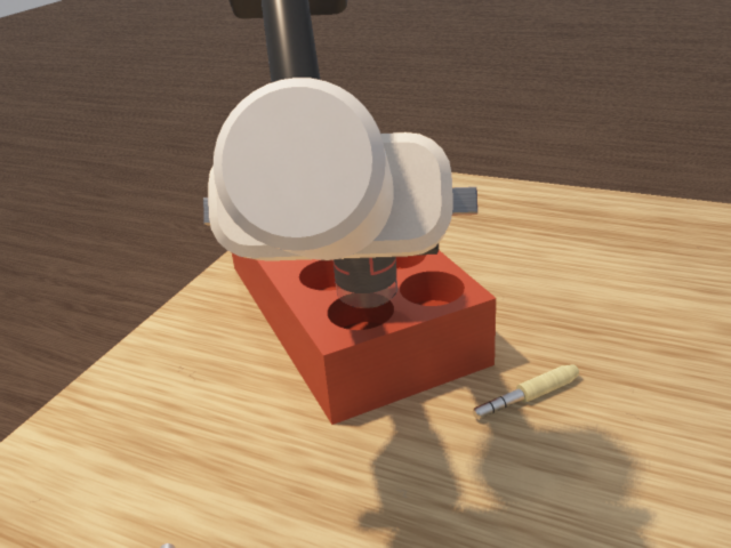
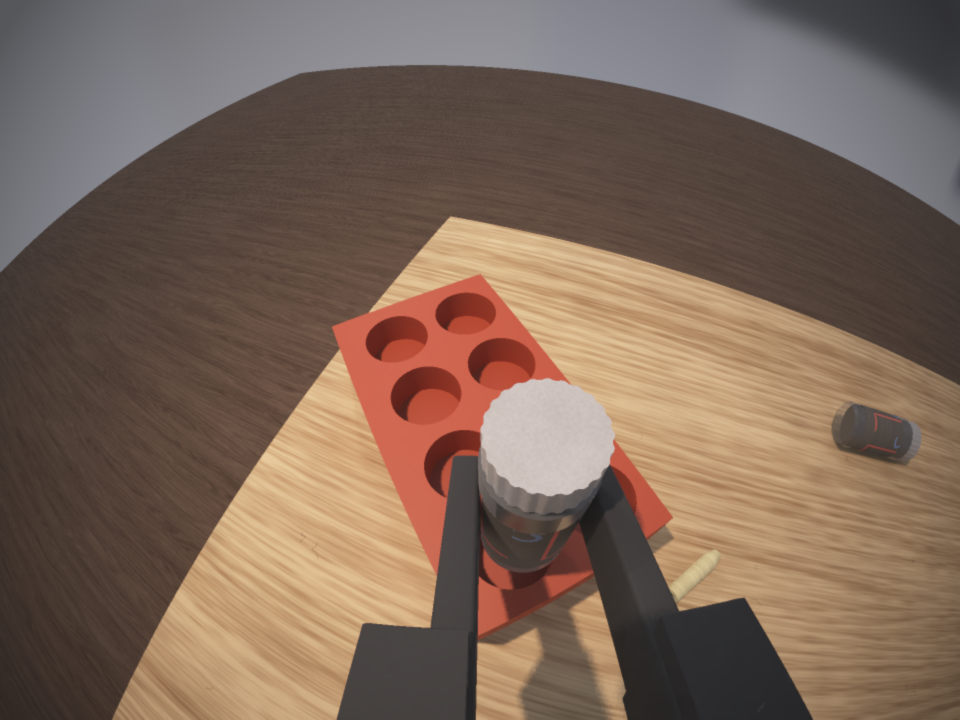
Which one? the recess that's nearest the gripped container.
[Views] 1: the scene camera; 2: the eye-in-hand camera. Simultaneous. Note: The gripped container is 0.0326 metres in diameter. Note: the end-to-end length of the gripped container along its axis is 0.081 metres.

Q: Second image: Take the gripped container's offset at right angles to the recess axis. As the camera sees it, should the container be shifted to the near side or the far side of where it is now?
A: the near side
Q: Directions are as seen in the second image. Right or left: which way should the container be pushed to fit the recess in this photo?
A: It should be pushed to the left.
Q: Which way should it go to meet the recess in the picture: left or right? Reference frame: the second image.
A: Left
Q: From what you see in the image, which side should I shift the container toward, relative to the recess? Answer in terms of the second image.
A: The left
